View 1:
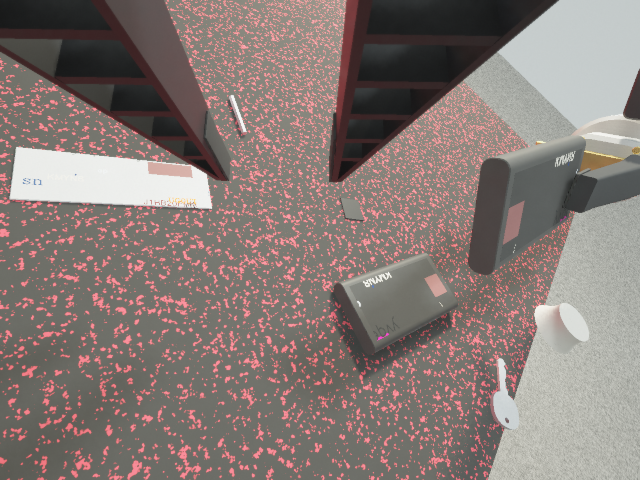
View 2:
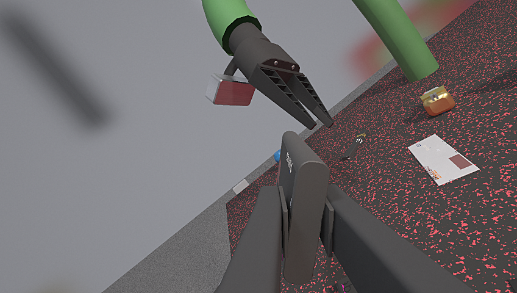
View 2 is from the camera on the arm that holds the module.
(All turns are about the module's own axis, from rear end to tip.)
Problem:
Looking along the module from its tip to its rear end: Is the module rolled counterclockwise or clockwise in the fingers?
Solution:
counterclockwise

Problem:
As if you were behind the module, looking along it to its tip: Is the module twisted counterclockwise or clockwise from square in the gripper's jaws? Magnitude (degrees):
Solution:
clockwise, 8°

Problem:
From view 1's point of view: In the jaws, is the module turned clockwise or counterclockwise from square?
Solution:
counterclockwise
